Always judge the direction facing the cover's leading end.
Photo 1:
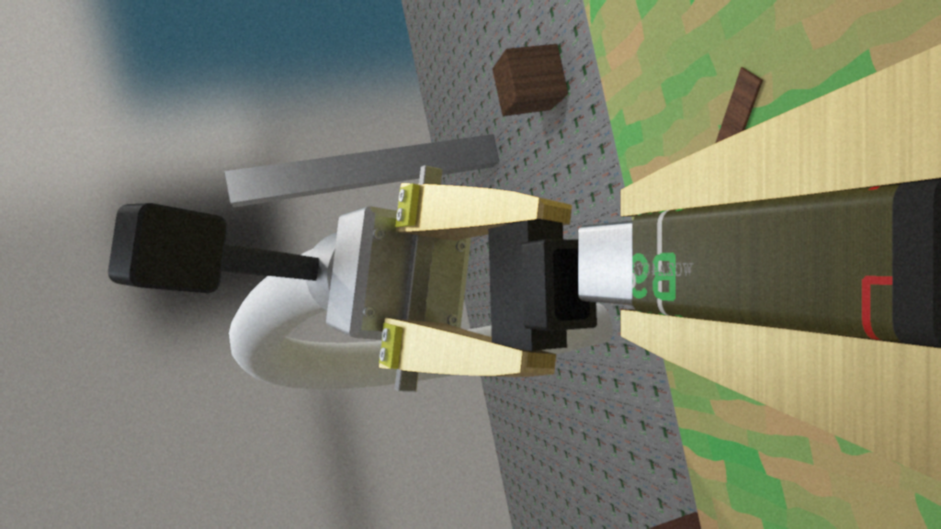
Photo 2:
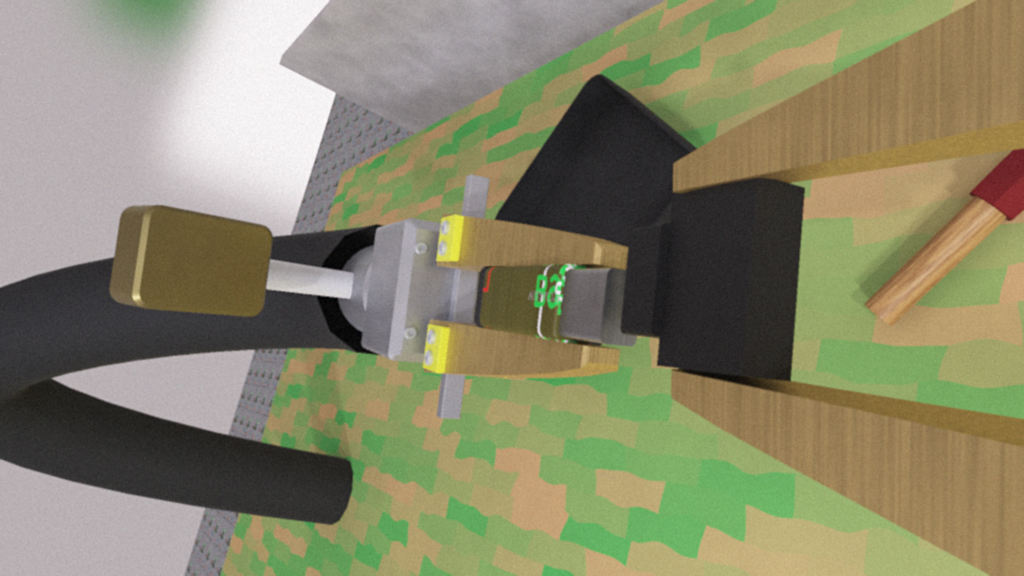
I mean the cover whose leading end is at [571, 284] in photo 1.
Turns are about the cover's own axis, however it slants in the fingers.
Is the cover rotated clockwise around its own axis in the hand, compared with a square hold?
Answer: no
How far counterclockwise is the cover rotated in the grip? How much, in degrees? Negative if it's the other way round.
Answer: 7.8
